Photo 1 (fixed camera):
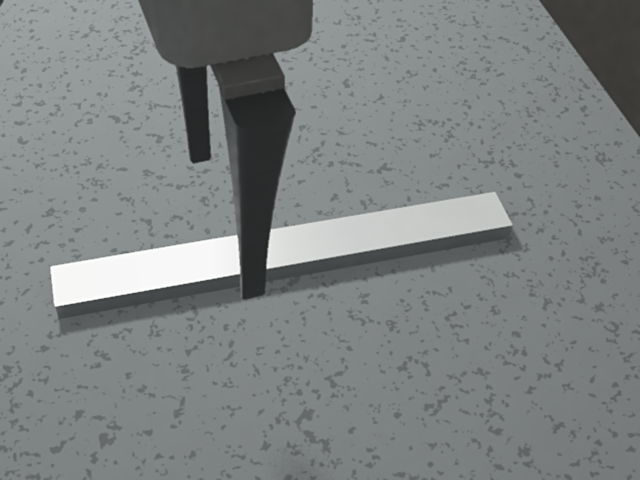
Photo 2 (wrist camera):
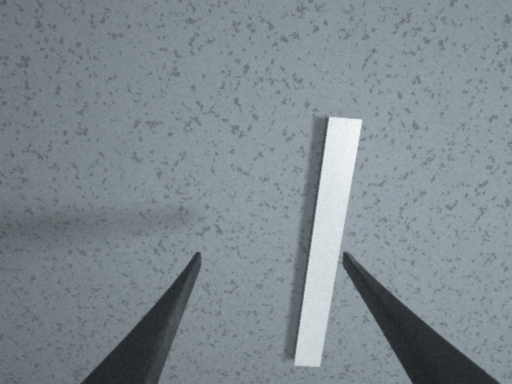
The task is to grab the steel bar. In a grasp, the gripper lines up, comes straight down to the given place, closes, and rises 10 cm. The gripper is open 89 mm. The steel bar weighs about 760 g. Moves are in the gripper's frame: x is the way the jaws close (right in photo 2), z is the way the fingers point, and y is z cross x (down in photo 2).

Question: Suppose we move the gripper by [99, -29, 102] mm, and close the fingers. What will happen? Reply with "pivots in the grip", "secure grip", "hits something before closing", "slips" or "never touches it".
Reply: hits something before closing
